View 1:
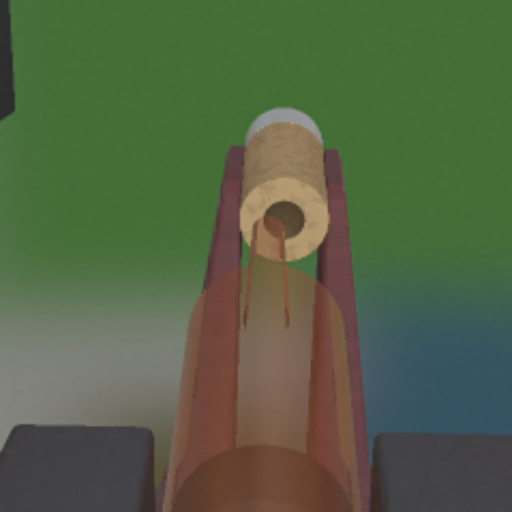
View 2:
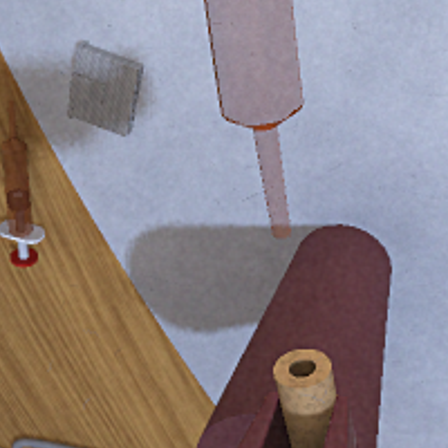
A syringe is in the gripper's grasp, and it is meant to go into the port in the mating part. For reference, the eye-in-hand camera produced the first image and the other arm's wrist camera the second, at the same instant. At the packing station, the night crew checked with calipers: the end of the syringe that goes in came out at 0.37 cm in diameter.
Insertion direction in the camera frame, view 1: [0.01, -0.45, 0.89]
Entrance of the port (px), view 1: (284, 220)
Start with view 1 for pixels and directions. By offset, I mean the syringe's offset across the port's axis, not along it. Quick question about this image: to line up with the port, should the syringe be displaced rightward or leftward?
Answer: It should be displaced rightward.
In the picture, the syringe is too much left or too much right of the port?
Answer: Too much left
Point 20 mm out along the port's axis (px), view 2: (283, 270)
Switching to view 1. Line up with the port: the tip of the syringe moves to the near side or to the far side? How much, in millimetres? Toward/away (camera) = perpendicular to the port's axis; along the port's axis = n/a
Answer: Far side, 7.5 mm
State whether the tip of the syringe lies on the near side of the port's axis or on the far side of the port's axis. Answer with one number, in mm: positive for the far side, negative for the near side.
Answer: -7.5
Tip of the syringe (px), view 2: (281, 233)
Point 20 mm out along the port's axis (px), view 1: (284, 297)
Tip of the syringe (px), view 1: (268, 230)
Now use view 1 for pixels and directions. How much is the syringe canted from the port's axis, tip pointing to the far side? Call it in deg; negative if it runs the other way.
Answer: 0
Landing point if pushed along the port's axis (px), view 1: (269, 154)
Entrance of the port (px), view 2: (302, 368)
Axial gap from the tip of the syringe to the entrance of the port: 21.7 mm
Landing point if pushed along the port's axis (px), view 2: (300, 338)
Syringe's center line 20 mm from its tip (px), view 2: (263, 118)
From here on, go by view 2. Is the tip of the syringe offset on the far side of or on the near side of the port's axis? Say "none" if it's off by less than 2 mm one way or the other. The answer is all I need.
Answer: Far side
